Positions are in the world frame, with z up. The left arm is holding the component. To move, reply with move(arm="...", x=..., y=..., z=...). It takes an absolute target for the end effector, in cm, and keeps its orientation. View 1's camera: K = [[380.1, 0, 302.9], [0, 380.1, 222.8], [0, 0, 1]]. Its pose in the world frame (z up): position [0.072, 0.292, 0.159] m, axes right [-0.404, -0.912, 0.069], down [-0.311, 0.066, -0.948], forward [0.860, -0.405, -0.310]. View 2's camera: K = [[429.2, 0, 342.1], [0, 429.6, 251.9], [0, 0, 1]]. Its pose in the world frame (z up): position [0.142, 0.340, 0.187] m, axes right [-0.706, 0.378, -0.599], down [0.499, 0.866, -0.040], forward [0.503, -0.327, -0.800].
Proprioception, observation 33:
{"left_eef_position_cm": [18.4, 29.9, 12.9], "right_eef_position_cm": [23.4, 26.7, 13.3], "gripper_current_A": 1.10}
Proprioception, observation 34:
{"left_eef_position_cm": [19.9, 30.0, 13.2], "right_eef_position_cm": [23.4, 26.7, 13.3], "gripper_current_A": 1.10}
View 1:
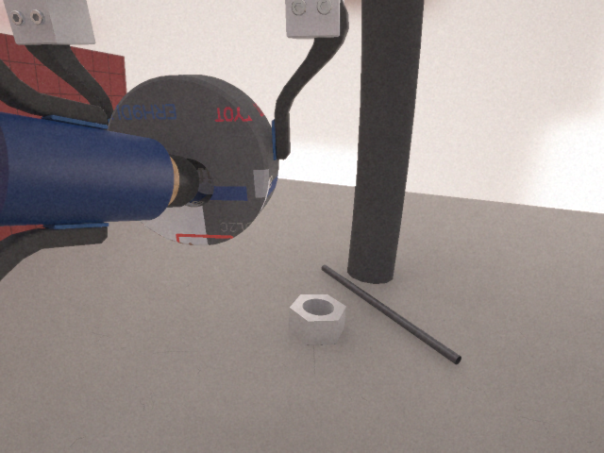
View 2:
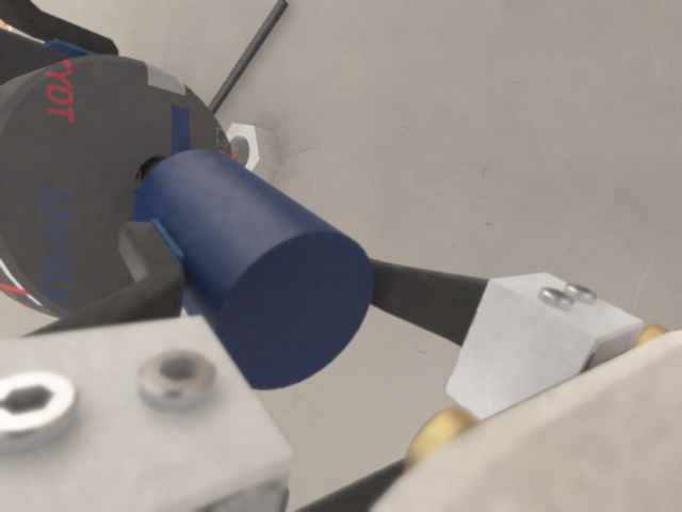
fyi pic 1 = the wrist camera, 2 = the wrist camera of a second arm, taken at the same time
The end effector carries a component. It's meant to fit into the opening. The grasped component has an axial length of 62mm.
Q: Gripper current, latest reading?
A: 1.10 A
